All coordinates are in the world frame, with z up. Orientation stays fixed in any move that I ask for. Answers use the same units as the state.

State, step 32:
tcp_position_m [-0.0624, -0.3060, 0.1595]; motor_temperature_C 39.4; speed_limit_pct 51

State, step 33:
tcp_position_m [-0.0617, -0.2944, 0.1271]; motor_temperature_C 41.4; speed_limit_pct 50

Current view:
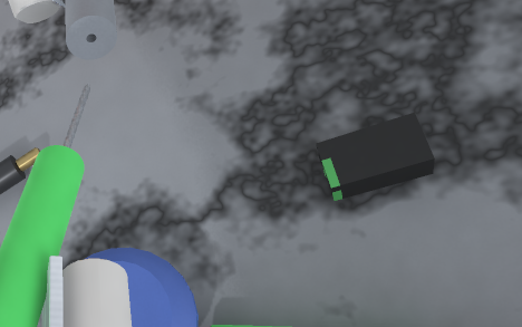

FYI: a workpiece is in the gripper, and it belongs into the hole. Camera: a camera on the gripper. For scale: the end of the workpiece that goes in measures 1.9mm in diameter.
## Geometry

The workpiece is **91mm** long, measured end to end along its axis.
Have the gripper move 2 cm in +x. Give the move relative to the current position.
[0.0200, 0.0000, 0.0000]
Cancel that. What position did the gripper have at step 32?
[-0.0624, -0.3060, 0.1595]
